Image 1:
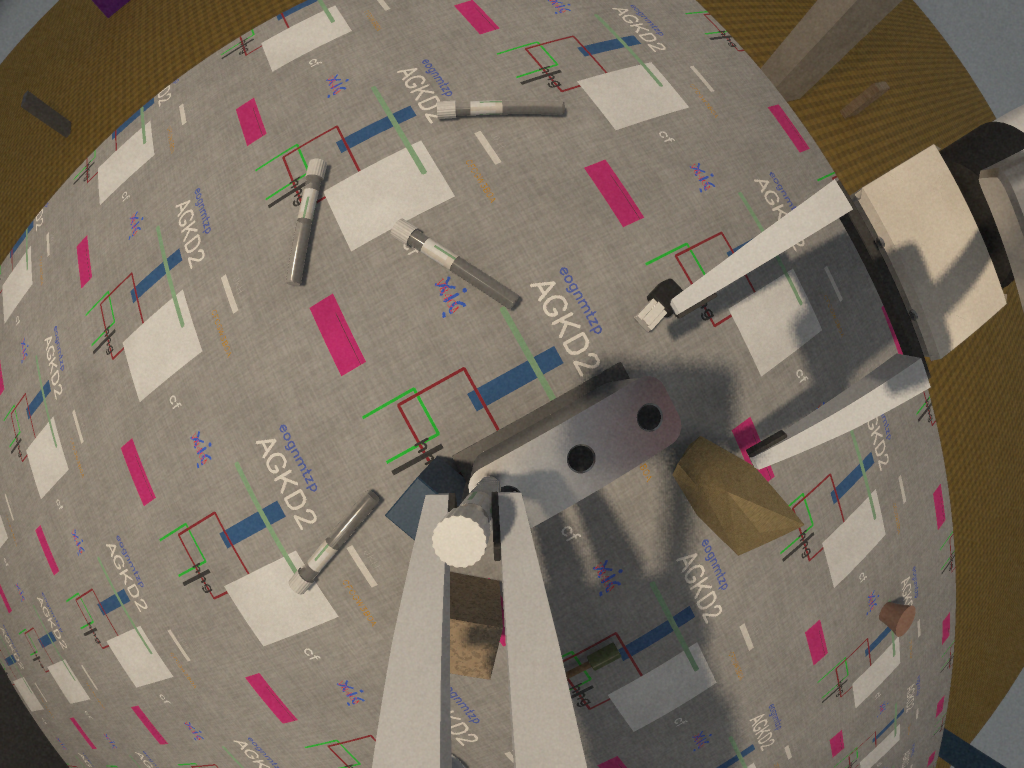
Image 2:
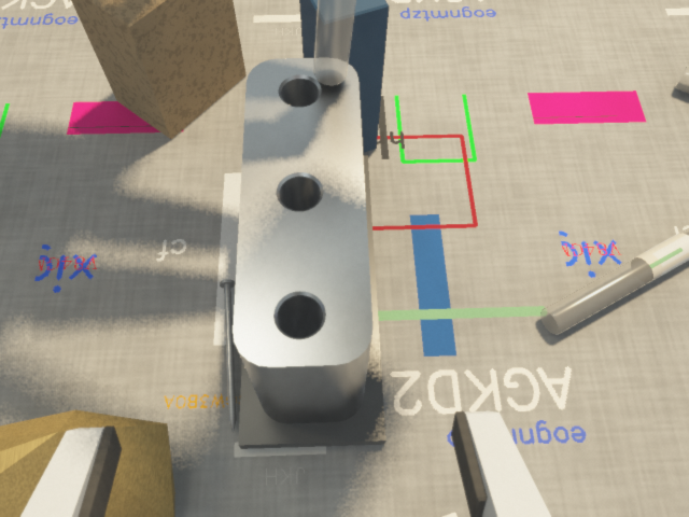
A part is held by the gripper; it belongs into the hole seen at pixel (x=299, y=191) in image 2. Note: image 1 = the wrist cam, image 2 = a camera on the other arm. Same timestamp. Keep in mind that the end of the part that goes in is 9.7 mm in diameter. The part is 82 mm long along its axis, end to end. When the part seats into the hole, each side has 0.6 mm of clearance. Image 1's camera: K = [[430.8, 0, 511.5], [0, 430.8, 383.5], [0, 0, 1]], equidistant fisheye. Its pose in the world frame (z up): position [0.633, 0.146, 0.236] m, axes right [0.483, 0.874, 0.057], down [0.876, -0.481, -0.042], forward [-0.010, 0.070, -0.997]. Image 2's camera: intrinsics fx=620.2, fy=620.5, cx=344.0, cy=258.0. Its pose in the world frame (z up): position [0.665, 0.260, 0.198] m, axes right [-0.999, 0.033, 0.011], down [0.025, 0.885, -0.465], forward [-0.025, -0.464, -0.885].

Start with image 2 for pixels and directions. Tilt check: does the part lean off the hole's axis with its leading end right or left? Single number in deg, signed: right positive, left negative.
-5
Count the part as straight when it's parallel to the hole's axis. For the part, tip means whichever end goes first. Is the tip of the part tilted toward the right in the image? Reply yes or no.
no
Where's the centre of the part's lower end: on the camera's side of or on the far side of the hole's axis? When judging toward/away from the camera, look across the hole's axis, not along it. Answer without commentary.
far side
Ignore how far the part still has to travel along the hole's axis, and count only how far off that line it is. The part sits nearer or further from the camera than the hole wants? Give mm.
Further, 38.4 mm.
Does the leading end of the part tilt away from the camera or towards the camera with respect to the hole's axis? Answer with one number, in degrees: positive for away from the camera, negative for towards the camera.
-3
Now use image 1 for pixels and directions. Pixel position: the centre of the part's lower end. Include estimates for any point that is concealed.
(489, 487)
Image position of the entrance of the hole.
(581, 458)
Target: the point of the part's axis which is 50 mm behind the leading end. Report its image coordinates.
(475, 512)
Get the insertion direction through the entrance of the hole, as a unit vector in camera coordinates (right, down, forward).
[-0.06, 0.04, 1.00]
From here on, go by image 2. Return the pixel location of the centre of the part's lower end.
(329, 74)
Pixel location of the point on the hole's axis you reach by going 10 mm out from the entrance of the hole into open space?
(297, 169)
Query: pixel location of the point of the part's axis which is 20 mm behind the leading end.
(335, 15)
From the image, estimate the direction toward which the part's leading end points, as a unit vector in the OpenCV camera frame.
[-0.09, 0.51, 0.85]
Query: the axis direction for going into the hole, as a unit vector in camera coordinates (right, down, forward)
[-0.01, 0.47, 0.89]
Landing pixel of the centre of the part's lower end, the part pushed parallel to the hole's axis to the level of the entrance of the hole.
(330, 79)
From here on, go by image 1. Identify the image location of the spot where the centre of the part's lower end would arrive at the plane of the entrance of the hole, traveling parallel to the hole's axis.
(489, 486)
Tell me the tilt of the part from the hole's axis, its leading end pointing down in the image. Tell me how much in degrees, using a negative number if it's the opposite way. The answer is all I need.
+3
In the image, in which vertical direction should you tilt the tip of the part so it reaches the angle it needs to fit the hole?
Up
